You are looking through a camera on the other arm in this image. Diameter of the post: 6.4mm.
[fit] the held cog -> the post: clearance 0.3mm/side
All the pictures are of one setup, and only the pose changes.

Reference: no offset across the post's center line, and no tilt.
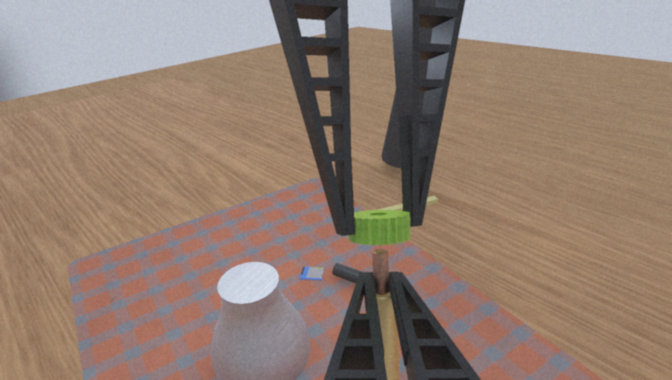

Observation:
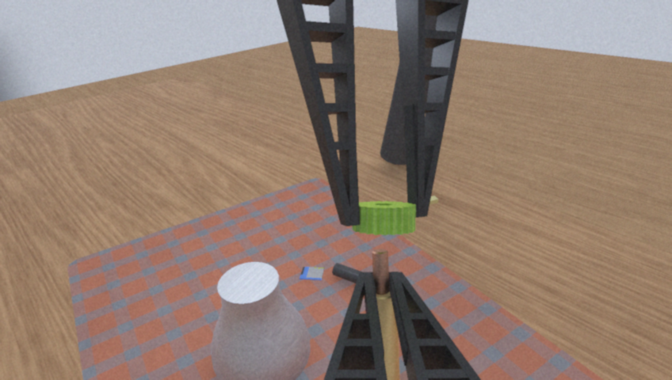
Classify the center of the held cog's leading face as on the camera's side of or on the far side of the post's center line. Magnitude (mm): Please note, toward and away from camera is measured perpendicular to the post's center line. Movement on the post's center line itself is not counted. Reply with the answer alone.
camera's side, 2.7 mm
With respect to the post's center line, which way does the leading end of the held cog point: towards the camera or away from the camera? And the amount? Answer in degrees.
towards, 1 degree
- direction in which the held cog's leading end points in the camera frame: [0.00, 1.00, 0.08]

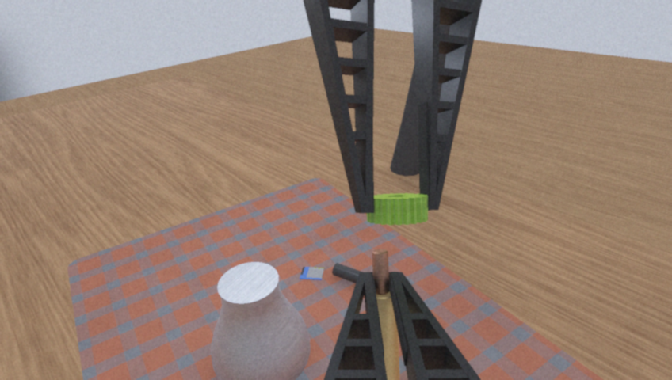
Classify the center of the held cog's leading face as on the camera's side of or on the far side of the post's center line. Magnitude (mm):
far side, 4.6 mm
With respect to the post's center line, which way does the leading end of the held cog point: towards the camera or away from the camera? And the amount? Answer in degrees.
towards, 1 degree
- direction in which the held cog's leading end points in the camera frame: [0.04, 1.00, 0.07]

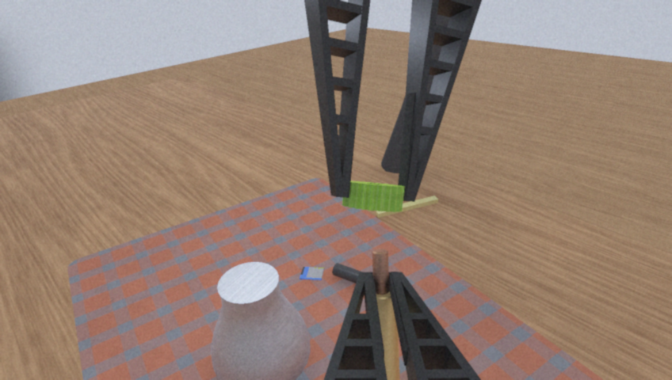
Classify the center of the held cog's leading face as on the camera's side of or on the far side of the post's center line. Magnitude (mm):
far side, 4.8 mm
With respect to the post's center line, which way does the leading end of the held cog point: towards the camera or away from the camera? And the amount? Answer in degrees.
towards, 3 degrees
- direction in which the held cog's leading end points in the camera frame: [-0.09, 0.99, 0.06]

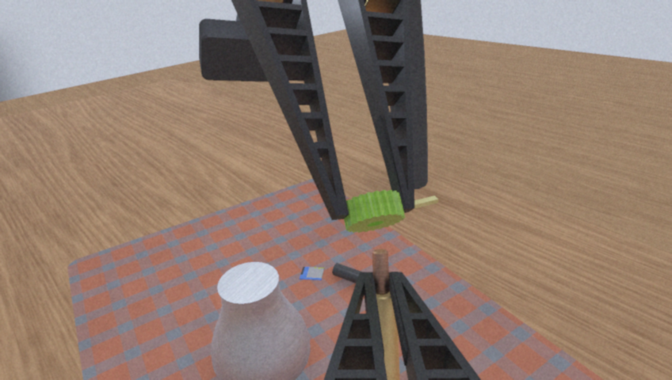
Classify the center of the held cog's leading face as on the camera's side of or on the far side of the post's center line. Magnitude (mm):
far side, 3.2 mm
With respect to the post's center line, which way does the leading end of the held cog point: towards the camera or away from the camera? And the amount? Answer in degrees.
towards, 23 degrees
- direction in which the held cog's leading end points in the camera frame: [0.19, 0.93, -0.32]

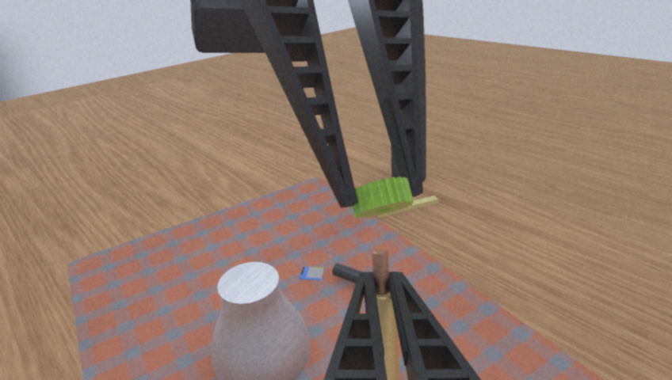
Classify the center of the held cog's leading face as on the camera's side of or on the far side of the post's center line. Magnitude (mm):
far side, 3.7 mm
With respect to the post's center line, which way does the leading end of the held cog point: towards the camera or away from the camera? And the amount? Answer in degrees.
towards, 17 degrees
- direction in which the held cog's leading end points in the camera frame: [0.22, 0.95, -0.22]

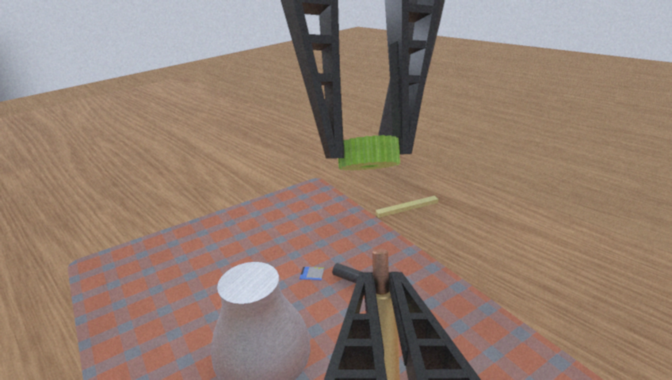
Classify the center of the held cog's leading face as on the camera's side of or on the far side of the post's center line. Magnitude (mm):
far side, 1.8 mm
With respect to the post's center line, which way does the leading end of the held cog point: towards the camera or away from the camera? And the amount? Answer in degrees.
towards, 9 degrees
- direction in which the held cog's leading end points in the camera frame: [0.07, 0.99, -0.07]
